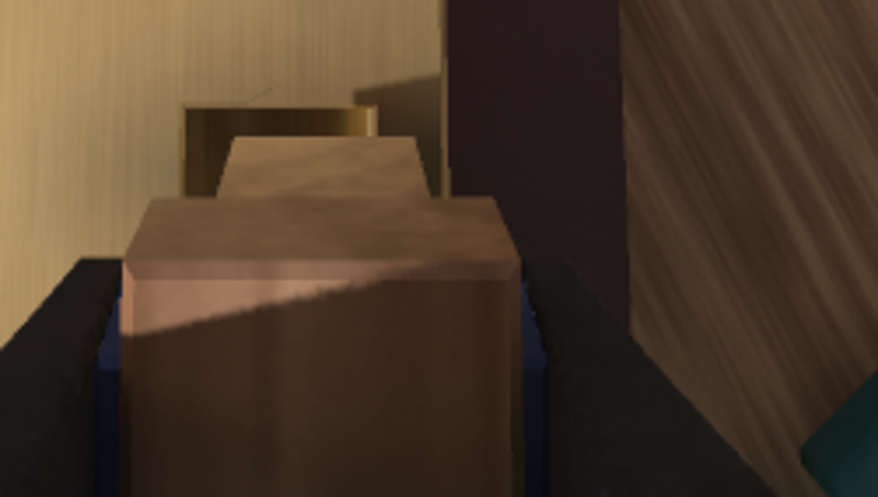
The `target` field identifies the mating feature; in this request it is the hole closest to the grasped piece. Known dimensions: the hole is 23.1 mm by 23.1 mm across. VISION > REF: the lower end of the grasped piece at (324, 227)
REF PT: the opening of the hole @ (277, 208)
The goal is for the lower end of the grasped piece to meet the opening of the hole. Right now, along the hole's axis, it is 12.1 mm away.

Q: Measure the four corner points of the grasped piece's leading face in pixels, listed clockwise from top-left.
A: (242, 141), (406, 141), (407, 314), (241, 314)
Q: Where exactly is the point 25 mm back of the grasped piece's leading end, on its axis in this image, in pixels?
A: (323, 304)
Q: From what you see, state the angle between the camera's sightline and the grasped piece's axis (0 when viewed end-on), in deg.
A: 16
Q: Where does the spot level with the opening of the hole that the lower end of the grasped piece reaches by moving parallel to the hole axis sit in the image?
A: (325, 205)
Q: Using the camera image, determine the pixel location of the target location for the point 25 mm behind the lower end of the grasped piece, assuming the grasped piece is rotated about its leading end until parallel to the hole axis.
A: (322, 285)
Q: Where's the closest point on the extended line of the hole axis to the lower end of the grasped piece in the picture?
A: (273, 231)
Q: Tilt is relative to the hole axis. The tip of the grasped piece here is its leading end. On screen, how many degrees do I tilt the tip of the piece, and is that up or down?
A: 4°, down
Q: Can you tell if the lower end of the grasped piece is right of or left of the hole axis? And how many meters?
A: 0.0057 m right
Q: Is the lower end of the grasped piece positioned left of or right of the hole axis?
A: right
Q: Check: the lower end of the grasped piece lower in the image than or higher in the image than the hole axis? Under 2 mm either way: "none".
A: none
